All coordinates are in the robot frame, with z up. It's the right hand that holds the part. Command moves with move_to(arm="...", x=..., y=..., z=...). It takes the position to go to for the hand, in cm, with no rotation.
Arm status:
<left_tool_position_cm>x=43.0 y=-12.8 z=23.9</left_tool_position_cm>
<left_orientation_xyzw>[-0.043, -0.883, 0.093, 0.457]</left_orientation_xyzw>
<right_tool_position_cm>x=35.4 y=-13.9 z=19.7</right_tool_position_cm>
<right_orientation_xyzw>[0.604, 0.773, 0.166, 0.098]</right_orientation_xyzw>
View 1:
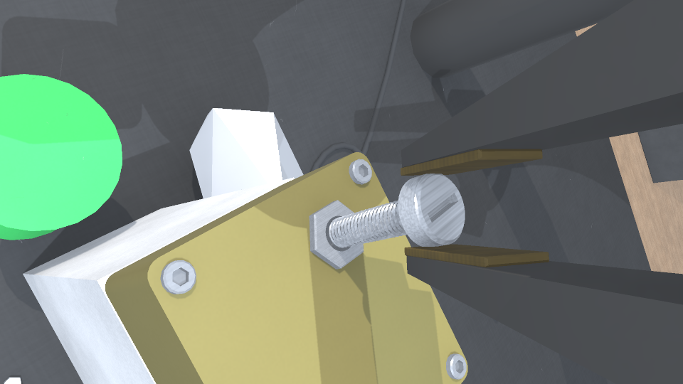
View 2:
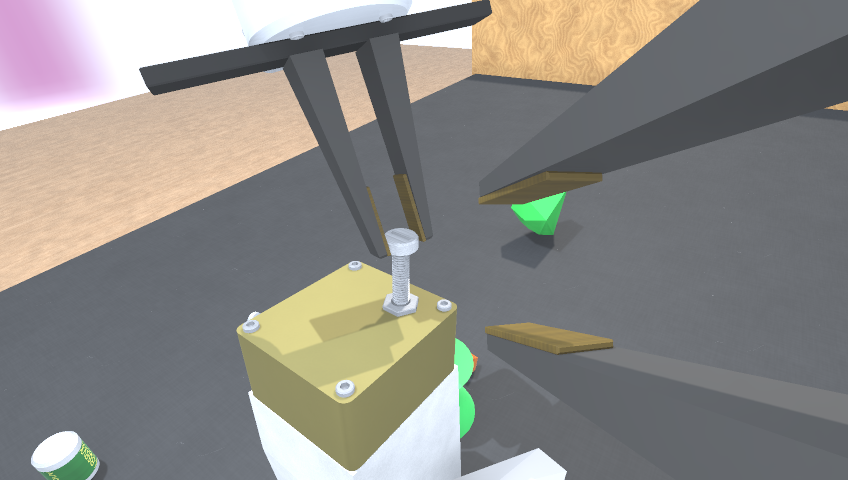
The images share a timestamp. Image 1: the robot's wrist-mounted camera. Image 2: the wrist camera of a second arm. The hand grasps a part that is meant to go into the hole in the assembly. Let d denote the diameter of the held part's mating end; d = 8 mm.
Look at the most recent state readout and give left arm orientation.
[-0.043, -0.883, 0.093, 0.457]
